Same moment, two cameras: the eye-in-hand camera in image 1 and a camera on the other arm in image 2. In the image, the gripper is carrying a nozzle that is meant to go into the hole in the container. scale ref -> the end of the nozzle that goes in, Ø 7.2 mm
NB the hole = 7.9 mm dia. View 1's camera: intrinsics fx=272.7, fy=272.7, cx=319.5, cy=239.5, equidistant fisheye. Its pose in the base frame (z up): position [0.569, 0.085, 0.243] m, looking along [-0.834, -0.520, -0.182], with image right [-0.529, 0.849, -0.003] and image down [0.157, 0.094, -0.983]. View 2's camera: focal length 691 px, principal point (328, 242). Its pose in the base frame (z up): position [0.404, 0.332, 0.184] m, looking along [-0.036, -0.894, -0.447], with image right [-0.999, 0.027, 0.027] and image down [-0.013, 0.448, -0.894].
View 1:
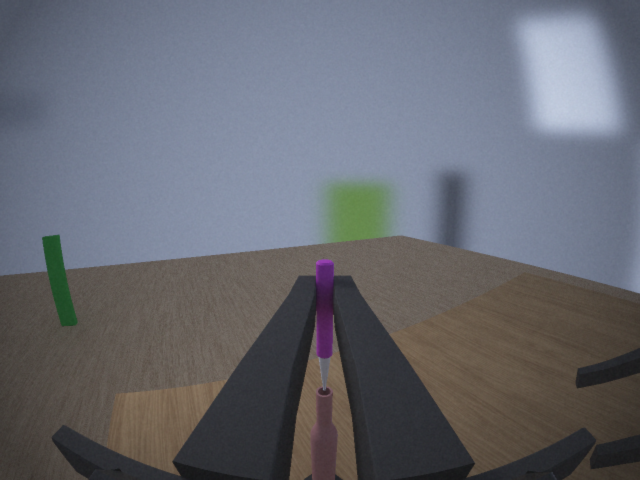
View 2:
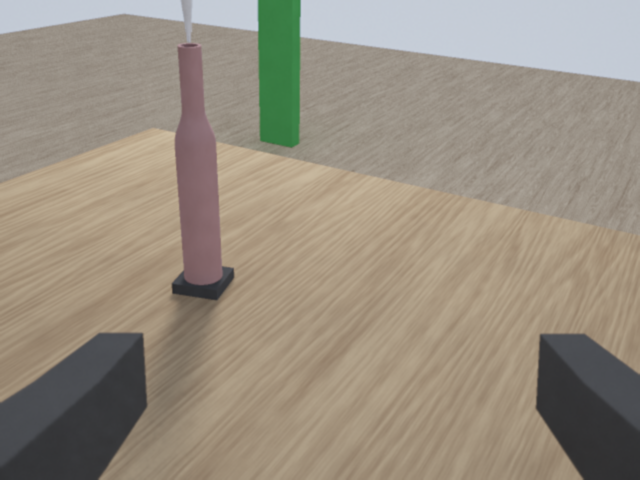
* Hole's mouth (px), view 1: (324, 391)
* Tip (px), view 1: (324, 390)
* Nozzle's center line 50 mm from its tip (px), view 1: (324, 321)
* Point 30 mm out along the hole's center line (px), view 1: (324, 353)
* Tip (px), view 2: (189, 42)
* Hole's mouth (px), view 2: (189, 45)
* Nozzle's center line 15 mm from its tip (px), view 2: (186, 6)
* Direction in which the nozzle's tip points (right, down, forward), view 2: [-0.03, 0.89, 0.45]
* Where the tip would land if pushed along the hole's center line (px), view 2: (189, 45)
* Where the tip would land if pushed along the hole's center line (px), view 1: (324, 391)
